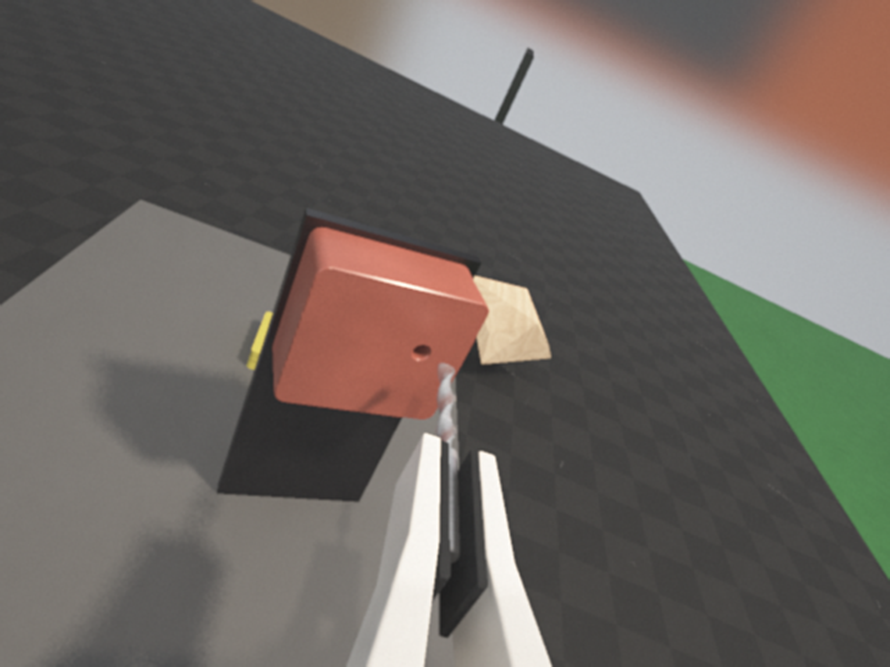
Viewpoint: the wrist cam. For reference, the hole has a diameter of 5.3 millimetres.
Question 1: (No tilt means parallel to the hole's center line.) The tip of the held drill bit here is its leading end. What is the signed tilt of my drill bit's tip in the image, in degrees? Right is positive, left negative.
12°

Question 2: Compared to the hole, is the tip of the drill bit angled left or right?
Right.

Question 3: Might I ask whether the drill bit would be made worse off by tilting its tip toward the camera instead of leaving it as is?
No

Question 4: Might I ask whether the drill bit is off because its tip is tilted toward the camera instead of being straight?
No

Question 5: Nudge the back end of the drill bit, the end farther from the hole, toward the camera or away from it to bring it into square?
Away from it

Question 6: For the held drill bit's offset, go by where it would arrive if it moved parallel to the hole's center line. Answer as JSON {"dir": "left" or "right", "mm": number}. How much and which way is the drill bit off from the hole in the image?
{"dir": "right", "mm": 5}

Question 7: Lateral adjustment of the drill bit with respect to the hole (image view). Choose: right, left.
Left

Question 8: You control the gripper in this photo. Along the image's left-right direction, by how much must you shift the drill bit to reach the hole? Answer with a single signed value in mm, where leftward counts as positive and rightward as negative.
+5 mm
